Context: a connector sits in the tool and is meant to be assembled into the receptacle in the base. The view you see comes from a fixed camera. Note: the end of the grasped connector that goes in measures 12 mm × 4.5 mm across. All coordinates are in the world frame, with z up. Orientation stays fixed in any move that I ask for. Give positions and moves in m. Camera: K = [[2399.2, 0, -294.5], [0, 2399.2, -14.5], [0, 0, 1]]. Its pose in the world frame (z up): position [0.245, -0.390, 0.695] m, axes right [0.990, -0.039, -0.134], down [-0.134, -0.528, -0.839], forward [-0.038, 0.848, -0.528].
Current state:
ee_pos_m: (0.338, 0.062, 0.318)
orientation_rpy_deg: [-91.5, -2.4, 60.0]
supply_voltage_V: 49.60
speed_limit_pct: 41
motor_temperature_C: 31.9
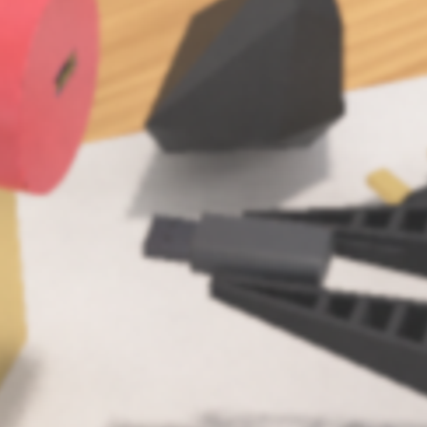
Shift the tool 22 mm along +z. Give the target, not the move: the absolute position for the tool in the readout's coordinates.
(0.338, 0.062, 0.340)
